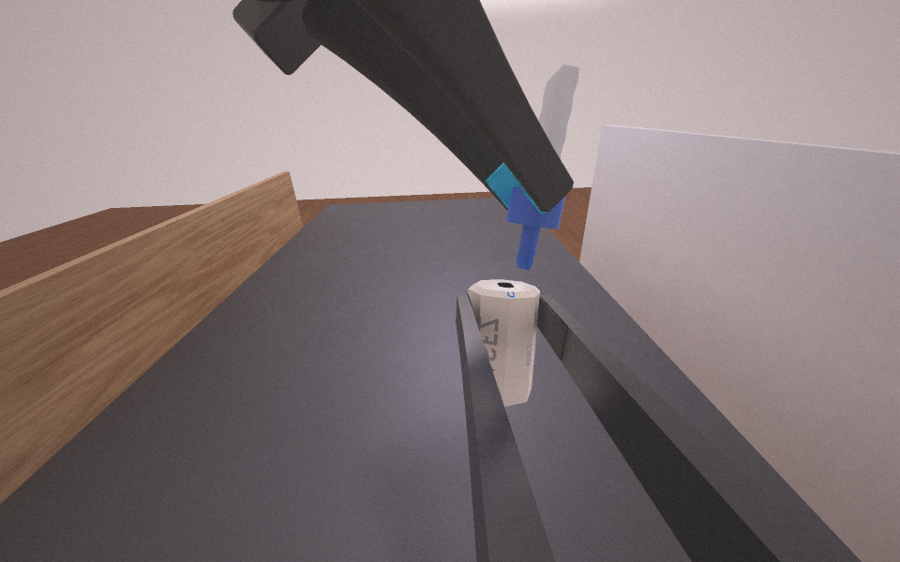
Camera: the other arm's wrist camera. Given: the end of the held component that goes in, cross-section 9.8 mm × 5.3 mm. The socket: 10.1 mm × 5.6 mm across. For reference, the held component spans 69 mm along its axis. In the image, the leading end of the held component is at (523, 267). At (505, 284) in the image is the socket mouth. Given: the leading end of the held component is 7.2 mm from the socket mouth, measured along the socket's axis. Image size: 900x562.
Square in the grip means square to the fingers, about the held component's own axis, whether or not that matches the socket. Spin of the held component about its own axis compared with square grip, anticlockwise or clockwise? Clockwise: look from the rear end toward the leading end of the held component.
clockwise
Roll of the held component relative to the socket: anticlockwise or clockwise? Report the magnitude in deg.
4° anticlockwise
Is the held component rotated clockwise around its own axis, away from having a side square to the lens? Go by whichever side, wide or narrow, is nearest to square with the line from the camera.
no
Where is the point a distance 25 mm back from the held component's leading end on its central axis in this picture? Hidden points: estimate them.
(536, 203)
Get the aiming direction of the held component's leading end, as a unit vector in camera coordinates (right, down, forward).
[-0.15, 0.96, 0.22]
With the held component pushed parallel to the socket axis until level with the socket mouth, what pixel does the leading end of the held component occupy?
(521, 285)
